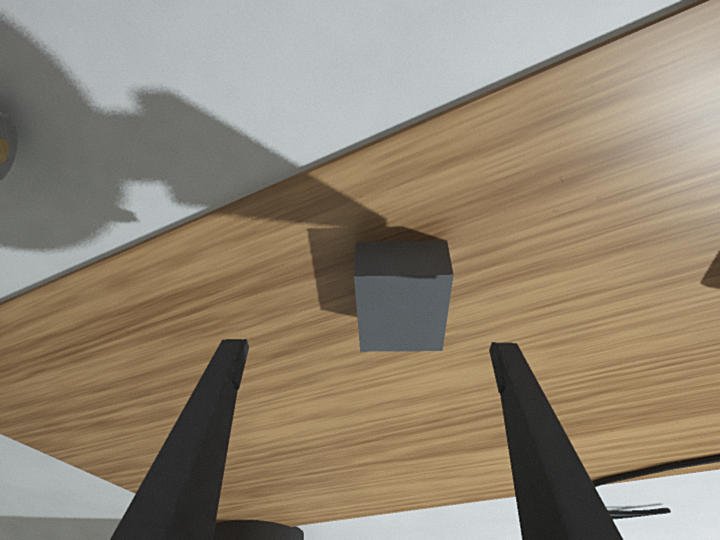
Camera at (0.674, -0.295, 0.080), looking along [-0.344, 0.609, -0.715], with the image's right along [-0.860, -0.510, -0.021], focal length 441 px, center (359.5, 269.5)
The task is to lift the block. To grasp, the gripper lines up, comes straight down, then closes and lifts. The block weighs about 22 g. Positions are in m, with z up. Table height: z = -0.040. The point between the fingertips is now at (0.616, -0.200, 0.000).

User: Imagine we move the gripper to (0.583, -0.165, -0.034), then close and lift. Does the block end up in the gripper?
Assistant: No.

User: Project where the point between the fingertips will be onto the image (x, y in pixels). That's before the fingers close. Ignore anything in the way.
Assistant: (391, 347)

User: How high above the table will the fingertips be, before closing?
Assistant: 0.006 m

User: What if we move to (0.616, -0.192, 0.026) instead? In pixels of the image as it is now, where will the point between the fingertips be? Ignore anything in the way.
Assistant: (351, 439)

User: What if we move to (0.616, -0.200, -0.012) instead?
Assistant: (368, 315)
